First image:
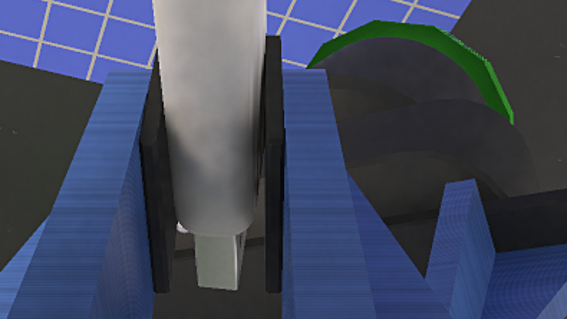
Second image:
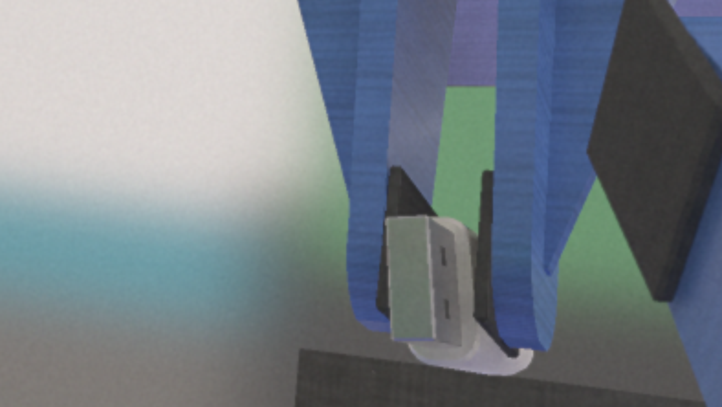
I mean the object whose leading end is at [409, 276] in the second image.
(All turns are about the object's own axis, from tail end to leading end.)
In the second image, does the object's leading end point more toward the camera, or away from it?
toward
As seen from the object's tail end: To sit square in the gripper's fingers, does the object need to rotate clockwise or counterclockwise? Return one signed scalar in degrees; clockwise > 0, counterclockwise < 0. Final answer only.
-6
